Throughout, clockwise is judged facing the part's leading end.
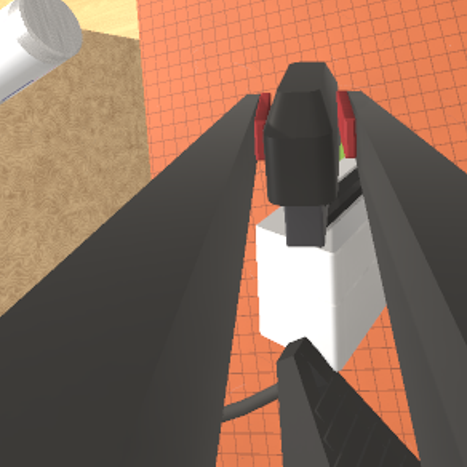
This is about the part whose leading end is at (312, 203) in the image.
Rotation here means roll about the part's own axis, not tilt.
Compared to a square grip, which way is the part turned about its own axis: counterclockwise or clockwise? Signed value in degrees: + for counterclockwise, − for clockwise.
6
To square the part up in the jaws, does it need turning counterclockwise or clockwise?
Clockwise
